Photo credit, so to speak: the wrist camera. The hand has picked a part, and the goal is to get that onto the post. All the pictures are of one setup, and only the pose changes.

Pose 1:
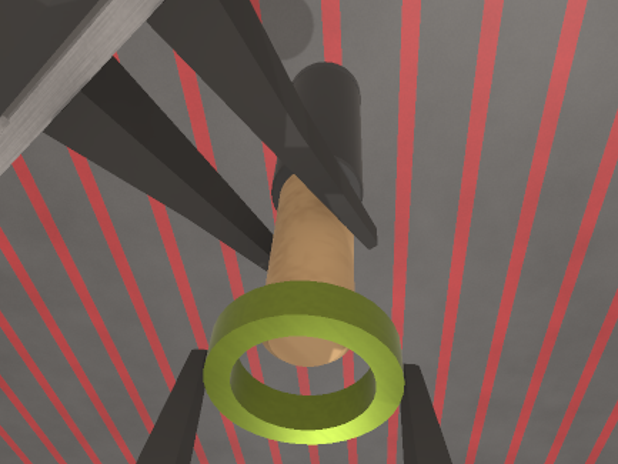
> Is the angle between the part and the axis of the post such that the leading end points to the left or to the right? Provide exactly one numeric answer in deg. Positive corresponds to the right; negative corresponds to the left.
0

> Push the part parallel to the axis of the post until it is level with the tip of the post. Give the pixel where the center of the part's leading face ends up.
(305, 348)

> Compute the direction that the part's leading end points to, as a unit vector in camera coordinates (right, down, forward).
[0.08, -0.70, 0.71]

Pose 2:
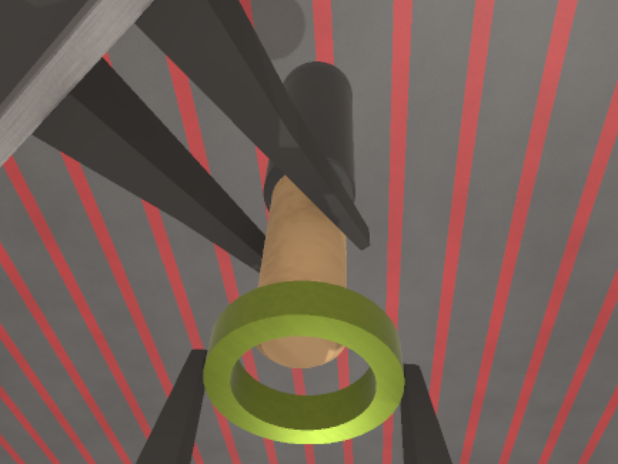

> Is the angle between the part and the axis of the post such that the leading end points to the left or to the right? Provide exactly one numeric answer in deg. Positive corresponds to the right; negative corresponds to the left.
0

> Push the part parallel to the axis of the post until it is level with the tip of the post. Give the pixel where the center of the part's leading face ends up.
(304, 350)

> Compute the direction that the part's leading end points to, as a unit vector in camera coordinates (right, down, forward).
[0.07, -0.70, 0.71]

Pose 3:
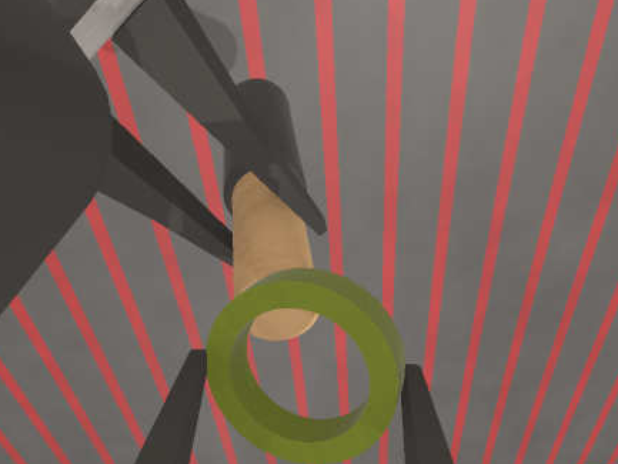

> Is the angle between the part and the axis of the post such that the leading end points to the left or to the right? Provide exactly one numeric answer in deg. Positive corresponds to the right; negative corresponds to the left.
21

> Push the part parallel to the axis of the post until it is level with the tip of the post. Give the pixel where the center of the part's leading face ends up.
(302, 310)

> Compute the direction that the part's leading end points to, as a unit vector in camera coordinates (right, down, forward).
[0.33, -0.35, 0.88]
